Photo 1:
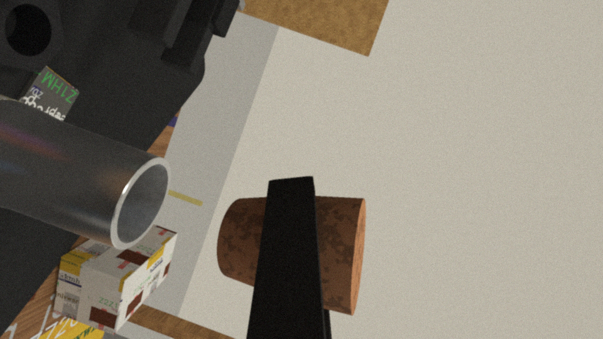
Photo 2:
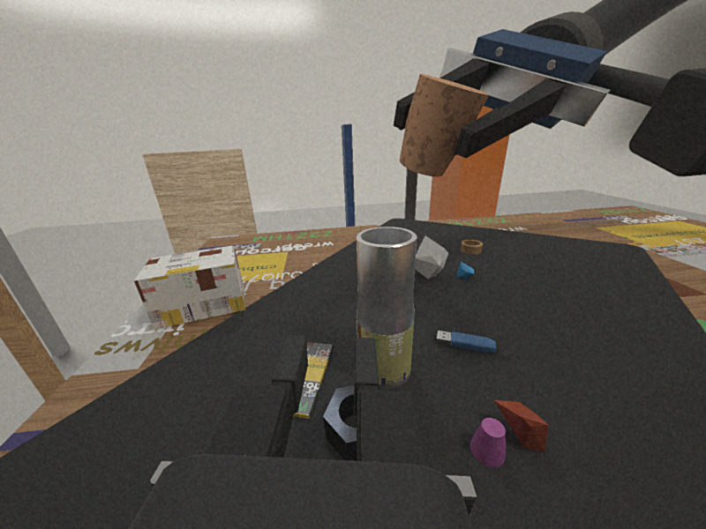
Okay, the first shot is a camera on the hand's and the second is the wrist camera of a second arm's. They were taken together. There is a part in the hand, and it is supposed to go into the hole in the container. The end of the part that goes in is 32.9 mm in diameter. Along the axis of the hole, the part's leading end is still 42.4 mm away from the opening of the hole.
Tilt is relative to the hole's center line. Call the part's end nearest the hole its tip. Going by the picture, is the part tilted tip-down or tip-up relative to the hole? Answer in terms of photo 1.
tip-down
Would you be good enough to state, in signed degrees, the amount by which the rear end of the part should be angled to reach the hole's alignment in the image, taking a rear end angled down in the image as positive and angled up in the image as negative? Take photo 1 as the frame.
+10°
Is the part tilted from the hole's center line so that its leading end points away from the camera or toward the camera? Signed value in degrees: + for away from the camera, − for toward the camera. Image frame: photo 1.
18
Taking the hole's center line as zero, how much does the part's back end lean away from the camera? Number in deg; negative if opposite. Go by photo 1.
-18
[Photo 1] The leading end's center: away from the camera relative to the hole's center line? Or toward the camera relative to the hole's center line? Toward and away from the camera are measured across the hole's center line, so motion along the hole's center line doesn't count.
toward
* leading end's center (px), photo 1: (237, 236)
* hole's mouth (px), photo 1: (145, 203)
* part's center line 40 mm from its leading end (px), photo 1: (354, 254)
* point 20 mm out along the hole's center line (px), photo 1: (191, 220)
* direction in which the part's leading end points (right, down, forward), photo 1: [-0.96, -0.08, 0.28]
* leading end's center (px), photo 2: (421, 166)
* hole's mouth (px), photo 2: (386, 235)
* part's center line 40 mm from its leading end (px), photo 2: (452, 87)
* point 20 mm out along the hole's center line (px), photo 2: (386, 205)
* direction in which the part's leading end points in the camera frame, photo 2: [-0.22, 0.75, 0.62]
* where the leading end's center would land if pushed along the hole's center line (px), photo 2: (416, 236)
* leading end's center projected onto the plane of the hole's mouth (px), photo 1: (122, 194)
